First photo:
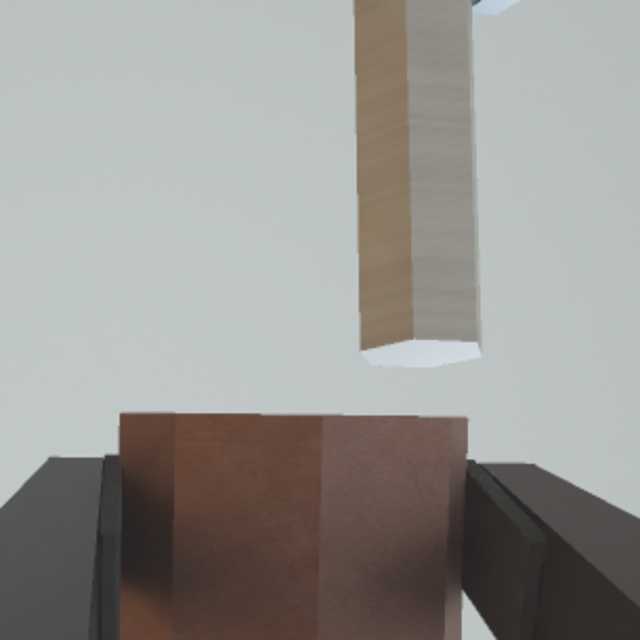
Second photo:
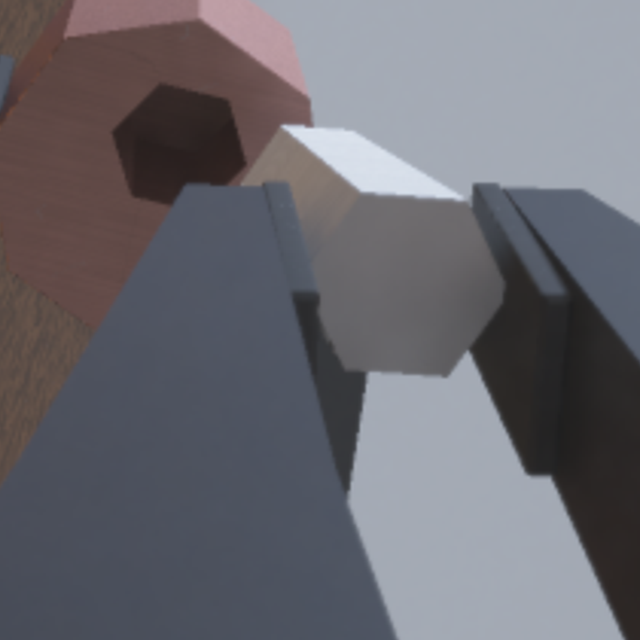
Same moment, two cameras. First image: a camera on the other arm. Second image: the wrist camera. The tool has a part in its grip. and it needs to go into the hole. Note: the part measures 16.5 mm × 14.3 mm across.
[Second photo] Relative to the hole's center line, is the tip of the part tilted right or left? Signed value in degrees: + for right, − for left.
-3

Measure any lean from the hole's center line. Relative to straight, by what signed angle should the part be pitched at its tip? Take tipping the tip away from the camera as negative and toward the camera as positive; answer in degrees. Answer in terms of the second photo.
+10°

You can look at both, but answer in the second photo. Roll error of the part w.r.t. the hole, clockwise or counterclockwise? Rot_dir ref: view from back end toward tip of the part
counterclockwise

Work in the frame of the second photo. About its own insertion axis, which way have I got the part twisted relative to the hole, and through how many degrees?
Counterclockwise, through 9 degrees.

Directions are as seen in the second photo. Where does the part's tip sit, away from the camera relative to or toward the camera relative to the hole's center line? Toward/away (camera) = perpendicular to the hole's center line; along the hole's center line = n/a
away
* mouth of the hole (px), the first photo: (299, 414)
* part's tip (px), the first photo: (421, 354)
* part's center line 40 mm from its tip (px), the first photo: (414, 58)
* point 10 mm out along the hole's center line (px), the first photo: (301, 336)
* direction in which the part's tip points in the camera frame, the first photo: [-0.01, 0.99, -0.12]
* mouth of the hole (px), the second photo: (179, 148)
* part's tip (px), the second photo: (310, 189)
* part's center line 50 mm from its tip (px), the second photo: (375, 254)
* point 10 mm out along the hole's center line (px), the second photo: (179, 171)
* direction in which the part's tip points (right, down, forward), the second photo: [0.00, -0.14, 0.99]
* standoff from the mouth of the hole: 8.0 mm
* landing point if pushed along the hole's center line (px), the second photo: (306, 169)
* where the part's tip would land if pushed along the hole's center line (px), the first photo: (419, 416)

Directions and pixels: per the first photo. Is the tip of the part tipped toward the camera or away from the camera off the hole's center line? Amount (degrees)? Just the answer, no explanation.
toward, 10 degrees

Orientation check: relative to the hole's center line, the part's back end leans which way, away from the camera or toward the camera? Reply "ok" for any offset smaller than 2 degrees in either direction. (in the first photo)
away

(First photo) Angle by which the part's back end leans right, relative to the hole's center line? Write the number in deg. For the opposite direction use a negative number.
-2

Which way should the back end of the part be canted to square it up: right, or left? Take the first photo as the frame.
It should be canted right.

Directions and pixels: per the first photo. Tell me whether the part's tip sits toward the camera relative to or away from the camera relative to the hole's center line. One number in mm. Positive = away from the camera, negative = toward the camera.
4.2

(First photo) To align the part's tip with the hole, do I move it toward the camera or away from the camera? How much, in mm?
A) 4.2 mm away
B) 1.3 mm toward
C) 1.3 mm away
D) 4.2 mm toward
D
